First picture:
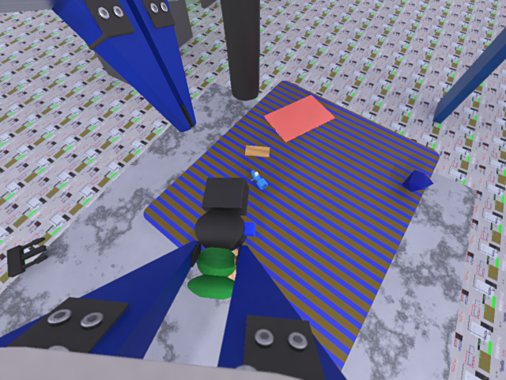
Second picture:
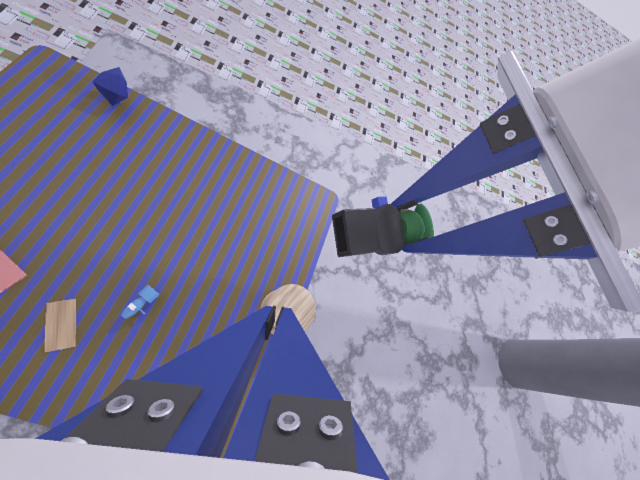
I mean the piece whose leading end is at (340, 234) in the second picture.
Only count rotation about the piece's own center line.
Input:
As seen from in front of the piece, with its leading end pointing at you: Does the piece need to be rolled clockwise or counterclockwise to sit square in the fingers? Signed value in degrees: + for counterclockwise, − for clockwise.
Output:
12
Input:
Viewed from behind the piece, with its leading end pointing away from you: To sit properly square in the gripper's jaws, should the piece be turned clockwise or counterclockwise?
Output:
Clockwise
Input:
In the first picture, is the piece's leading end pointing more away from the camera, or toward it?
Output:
Away
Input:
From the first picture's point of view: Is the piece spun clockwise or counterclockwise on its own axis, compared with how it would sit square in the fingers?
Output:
Counterclockwise
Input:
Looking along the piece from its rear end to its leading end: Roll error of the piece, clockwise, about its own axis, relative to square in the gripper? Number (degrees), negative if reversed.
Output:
-12
